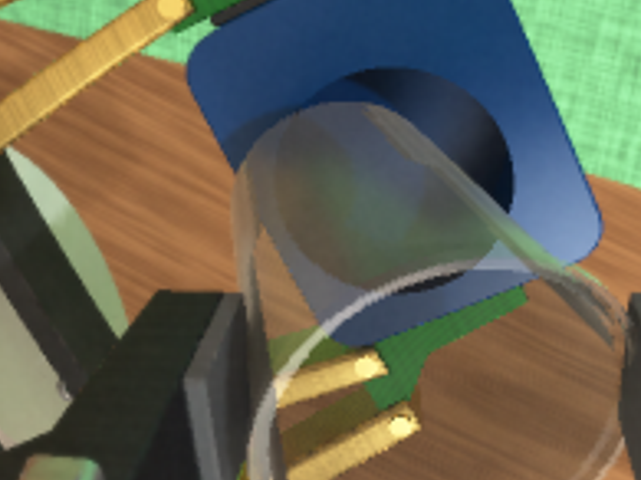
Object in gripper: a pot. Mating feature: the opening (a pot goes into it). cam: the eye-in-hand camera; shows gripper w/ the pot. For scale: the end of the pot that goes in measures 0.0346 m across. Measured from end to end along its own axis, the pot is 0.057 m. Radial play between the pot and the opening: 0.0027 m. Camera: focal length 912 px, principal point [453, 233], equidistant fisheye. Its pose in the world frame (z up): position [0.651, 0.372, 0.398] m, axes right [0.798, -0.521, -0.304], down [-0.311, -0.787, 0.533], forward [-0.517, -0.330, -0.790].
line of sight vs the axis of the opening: 20.1°
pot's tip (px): [338, 203]
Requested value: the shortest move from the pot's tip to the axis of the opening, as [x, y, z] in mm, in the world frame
[6.9, -3.9, -2.6]
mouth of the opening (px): [393, 185]
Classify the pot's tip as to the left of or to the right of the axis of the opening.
left
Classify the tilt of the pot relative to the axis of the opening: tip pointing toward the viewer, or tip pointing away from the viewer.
toward
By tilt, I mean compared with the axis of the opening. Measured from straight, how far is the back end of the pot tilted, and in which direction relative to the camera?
1.7°, away from the camera
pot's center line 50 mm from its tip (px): [436, 399]
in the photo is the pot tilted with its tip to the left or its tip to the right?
left
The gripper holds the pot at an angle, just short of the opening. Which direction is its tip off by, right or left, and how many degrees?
Left, 20.4 degrees
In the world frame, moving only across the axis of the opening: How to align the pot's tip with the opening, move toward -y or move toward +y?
-y
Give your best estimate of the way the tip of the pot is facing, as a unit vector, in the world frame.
[-0.54, 0.27, -0.80]
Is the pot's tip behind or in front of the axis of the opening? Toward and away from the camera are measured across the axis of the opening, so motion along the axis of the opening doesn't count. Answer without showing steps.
behind
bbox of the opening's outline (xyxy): [274, 67, 514, 293]
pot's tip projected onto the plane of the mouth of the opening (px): [343, 188]
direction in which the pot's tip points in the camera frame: [-0.33, -0.47, 0.82]
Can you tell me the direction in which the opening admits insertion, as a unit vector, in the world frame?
[-0.36, 0.00, -0.93]
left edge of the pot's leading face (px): [231, 192]
